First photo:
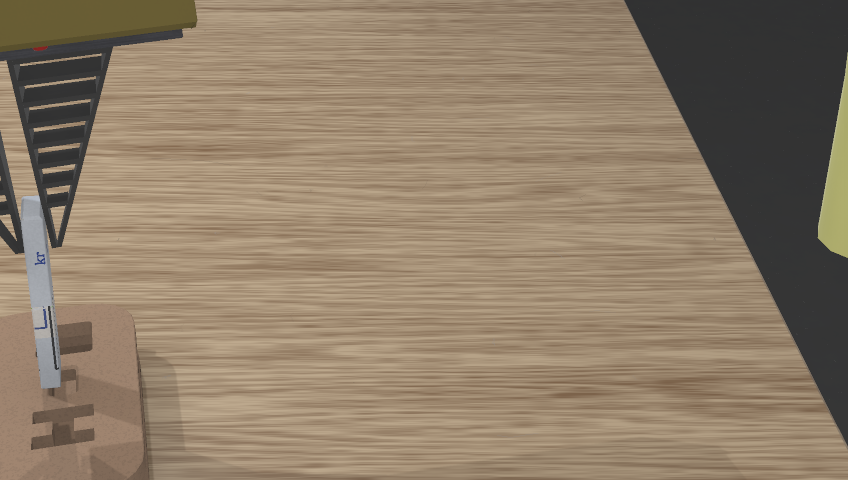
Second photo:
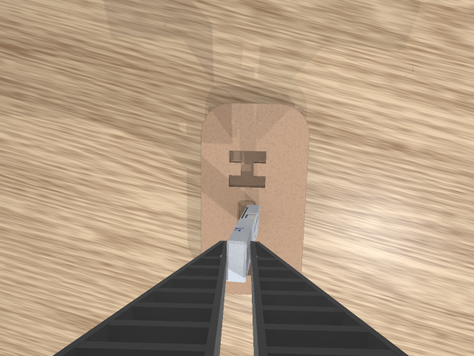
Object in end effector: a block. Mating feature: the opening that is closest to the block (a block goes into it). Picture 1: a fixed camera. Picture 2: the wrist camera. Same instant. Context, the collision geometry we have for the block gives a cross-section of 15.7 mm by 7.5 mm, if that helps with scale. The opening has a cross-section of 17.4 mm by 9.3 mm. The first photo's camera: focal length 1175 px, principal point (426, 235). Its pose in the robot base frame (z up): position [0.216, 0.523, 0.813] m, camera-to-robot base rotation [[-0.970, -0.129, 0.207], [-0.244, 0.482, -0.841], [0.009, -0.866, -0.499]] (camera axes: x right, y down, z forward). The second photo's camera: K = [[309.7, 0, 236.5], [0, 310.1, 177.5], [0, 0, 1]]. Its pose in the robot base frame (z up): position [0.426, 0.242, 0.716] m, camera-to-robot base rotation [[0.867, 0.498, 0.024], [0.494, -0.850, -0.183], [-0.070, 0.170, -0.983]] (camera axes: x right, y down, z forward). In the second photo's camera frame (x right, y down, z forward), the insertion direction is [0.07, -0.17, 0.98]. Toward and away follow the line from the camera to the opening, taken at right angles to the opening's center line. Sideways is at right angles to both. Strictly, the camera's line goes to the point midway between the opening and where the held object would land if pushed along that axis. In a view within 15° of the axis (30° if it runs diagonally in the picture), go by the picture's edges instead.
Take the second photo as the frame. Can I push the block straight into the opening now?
No. Swing the block's back end 4° right and 5° away from the camera, pivoting on its tip. Move the block 4.4 mm left. Then slide it straight in.
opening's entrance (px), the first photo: (63, 380)
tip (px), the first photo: (51, 376)
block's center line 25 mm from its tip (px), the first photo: (45, 327)
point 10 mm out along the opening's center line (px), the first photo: (60, 360)
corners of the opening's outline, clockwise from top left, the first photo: (52, 369), (75, 366), (75, 391), (51, 395)
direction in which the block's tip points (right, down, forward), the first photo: [-0.09, 0.83, 0.56]
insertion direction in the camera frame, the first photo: [-0.01, 0.87, 0.50]
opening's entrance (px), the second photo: (246, 215)
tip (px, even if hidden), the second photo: (253, 216)
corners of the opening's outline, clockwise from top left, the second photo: (239, 201), (253, 202), (253, 228), (238, 228)
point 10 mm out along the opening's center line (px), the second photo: (245, 220)
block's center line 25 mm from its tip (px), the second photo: (249, 226)
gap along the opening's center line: 2.5 mm
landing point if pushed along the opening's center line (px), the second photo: (253, 215)
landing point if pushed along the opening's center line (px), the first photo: (52, 381)
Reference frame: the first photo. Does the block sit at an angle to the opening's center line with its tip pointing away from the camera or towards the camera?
away
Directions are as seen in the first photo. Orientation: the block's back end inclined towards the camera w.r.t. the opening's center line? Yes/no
yes
